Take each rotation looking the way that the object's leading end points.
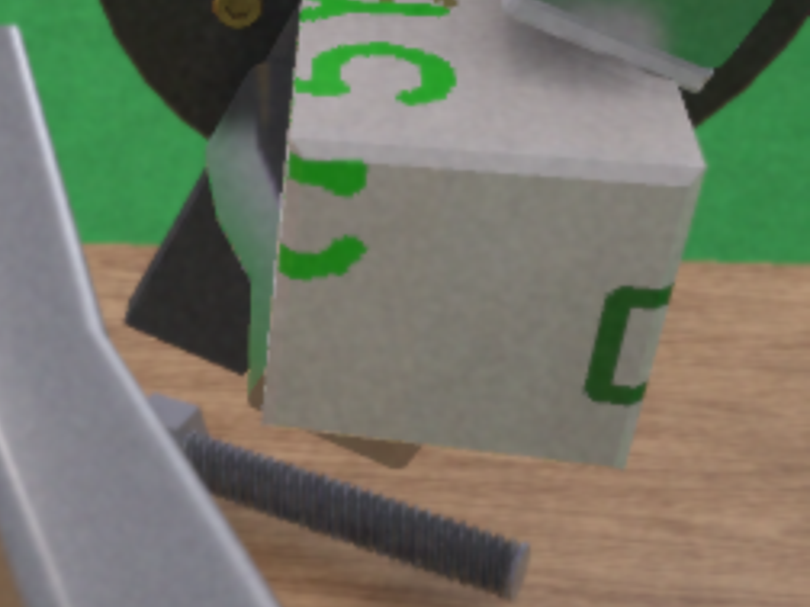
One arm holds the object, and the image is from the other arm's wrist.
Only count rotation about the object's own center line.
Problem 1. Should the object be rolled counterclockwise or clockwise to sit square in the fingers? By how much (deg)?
Counterclockwise, 22°
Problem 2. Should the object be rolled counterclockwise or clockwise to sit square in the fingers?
Counterclockwise
